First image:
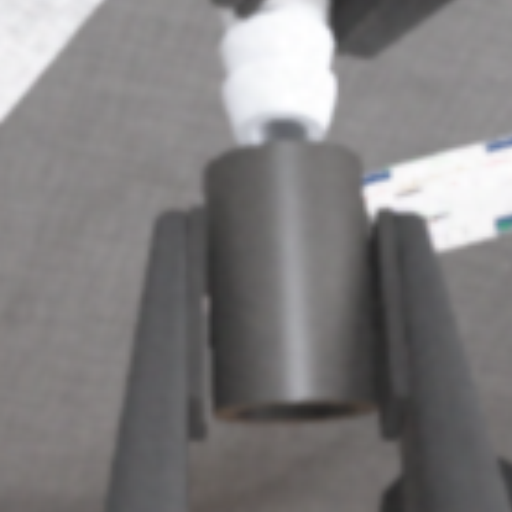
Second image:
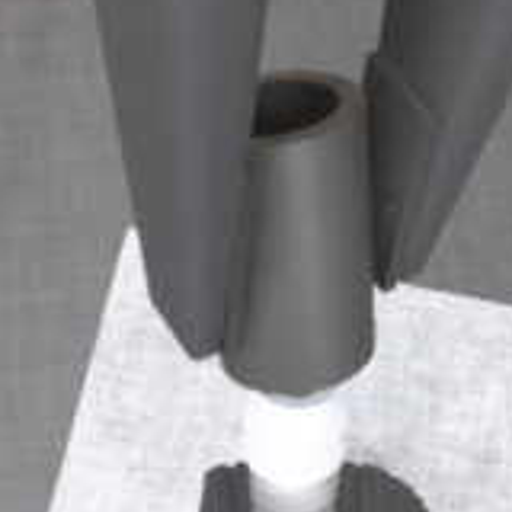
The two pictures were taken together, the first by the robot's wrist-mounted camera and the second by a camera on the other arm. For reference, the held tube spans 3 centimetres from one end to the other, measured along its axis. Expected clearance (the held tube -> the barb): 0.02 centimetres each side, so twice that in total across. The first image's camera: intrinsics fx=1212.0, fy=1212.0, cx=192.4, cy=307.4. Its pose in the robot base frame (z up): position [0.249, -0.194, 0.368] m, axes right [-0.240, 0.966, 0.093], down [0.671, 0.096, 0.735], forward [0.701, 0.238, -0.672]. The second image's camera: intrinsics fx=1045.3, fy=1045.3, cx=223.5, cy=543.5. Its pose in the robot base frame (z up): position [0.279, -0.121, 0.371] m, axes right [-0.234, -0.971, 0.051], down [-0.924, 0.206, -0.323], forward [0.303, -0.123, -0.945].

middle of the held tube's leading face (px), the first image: [282, 167]
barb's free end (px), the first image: [280, 134]
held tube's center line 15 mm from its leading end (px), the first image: [288, 287]
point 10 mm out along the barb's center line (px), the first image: [283, 205]
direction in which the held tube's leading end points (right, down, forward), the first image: [-0.03, -0.97, 0.23]
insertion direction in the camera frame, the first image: [-0.01, -0.91, 0.41]
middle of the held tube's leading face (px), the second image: [297, 350]
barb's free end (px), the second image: [296, 378]
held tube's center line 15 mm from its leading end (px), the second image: [285, 239]
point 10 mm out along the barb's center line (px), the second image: [298, 317]
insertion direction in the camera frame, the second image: [0.03, 0.60, 0.80]
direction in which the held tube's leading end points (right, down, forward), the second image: [0.14, 0.71, 0.69]
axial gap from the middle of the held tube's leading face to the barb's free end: 4.8 mm
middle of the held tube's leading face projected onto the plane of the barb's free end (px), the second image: [296, 378]
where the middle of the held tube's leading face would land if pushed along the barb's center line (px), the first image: [280, 134]

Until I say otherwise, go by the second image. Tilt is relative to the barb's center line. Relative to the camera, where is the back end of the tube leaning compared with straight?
Away from the camera

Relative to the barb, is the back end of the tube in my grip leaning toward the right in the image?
No

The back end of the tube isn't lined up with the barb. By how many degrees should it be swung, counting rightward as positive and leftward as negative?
+7°

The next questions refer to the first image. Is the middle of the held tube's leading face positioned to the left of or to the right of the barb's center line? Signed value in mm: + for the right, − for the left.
0.0
